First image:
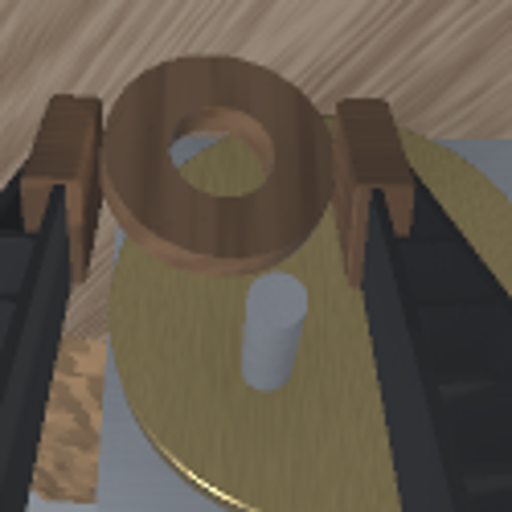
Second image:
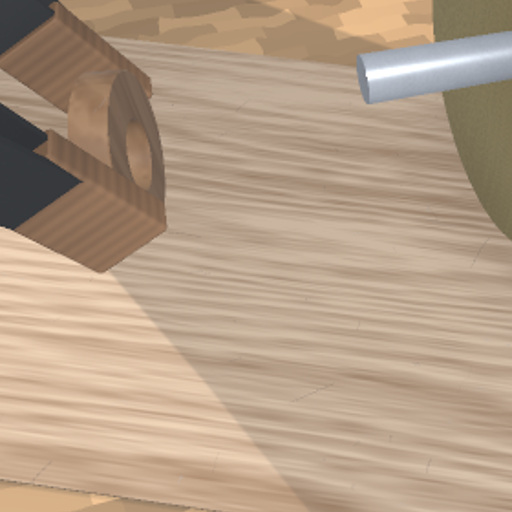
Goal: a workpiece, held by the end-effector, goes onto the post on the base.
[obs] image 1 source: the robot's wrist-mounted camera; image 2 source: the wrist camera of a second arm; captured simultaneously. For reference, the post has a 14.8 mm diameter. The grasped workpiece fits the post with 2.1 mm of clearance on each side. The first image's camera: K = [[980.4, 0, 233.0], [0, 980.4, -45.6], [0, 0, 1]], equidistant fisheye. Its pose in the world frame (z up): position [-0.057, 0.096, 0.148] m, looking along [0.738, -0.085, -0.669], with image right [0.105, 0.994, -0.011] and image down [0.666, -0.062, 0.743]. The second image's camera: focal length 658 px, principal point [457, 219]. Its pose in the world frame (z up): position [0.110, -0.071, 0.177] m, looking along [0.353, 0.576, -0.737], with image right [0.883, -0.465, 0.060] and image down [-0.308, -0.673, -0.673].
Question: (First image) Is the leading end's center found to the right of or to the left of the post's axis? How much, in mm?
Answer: left, 15.4 mm

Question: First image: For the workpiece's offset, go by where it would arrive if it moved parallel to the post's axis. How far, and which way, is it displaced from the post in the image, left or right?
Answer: 15.4 mm left

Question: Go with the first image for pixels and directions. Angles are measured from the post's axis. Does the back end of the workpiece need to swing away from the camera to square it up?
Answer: No

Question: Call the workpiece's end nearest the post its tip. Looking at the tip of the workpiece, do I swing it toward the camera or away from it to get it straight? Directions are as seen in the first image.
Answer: Away

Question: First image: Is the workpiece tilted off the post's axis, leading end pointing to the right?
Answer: no

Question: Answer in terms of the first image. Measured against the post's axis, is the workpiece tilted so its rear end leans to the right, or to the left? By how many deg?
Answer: right, 10 degrees
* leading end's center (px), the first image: [213, 173]
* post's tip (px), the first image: [277, 300]
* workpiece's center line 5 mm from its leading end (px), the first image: [219, 159]
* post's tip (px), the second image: [362, 79]
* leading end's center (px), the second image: [139, 154]
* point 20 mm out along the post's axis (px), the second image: [295, 91]
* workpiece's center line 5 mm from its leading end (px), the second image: [119, 156]
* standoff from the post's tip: 63.0 mm
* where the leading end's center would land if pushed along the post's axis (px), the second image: [377, 111]
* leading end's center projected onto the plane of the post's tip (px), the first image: [213, 298]

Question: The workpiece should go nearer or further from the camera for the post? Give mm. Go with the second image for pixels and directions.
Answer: Further, 12.1 mm.

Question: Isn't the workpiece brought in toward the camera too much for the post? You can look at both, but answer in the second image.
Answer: Yes
